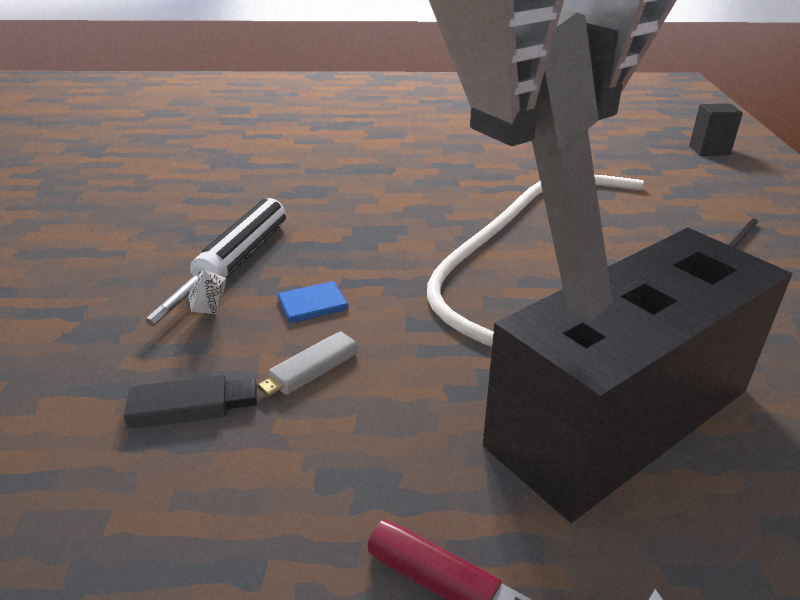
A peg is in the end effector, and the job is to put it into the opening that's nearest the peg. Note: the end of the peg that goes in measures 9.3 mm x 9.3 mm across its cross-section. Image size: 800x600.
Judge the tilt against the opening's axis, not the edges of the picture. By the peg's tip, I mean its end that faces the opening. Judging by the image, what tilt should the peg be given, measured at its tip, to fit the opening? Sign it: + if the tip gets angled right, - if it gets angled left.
-14°
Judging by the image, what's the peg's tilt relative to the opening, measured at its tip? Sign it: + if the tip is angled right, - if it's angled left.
14°
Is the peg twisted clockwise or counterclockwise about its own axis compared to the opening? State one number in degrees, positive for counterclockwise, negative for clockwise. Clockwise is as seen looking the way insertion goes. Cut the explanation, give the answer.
-1
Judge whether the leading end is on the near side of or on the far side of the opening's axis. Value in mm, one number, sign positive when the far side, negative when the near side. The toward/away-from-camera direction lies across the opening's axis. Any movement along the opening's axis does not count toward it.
-4.4
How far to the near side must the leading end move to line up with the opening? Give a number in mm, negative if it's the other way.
-4.4
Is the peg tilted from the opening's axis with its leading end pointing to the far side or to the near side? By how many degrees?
Far side, 15°
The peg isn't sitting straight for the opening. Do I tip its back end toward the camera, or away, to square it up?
Away
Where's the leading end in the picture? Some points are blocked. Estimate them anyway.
(589, 306)
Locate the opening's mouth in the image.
(584, 334)
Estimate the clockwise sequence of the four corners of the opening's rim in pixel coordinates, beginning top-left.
(562, 332), (582, 321), (606, 336), (586, 348)
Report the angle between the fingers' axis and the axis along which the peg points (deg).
20°
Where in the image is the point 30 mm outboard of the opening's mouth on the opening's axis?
(600, 252)
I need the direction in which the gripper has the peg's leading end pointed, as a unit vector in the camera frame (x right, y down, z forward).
[0.30, 0.68, 0.67]
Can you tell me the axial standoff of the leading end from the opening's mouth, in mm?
13.7 mm
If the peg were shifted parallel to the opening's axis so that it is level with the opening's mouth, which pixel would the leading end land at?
(582, 343)
